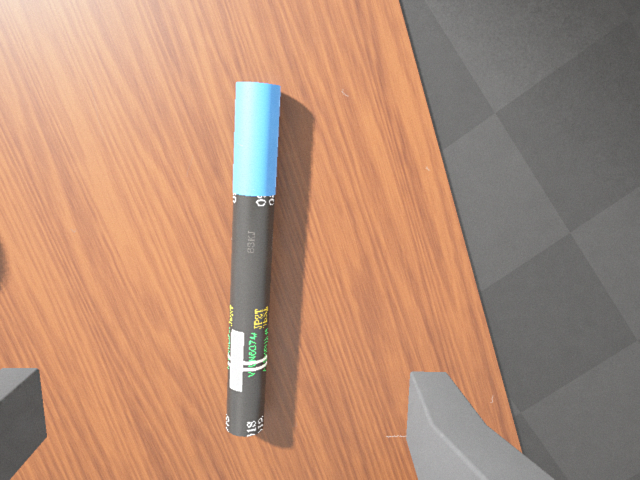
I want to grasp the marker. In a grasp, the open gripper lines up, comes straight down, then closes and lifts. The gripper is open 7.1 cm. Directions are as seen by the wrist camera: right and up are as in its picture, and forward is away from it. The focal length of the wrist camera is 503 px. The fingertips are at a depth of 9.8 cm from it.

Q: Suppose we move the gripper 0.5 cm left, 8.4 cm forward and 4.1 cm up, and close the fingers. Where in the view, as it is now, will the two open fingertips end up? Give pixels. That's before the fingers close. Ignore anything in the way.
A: (157, 214) and (354, 216)

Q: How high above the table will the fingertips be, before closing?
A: 2.1 cm

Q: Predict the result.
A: The fingers miss it, and close on air.

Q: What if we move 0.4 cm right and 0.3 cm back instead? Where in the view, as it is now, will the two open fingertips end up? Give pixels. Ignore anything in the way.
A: (57, 409) and (433, 412)
